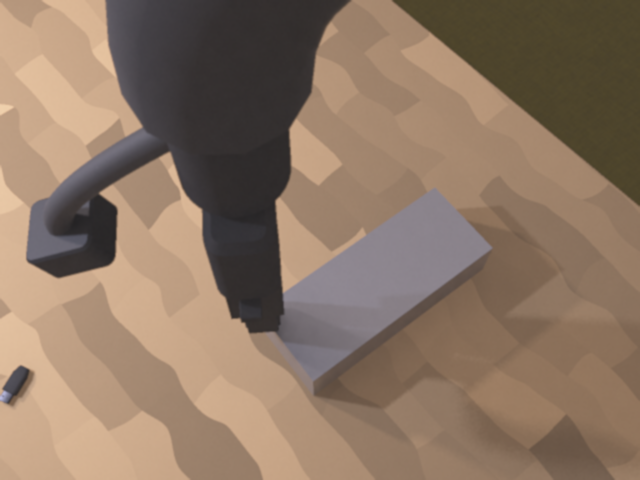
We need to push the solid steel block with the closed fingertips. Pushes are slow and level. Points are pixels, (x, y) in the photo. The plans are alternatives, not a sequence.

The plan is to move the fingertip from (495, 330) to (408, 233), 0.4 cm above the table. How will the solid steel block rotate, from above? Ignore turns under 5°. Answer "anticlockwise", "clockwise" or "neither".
anticlockwise

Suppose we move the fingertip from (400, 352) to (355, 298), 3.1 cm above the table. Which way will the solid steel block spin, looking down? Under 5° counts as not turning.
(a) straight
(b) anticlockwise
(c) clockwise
c

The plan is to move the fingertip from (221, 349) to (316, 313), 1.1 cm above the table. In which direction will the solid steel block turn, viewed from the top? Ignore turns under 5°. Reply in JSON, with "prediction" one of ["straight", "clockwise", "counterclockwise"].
{"prediction": "straight"}

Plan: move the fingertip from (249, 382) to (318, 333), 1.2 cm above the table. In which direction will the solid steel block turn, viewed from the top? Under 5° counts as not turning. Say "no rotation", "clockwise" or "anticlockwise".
no rotation

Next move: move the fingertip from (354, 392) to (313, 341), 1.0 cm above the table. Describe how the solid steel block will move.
It slides, and turns clockwise by about 25° (seen from above).

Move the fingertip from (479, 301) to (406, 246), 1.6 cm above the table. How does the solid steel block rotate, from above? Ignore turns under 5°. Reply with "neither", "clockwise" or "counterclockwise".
counterclockwise
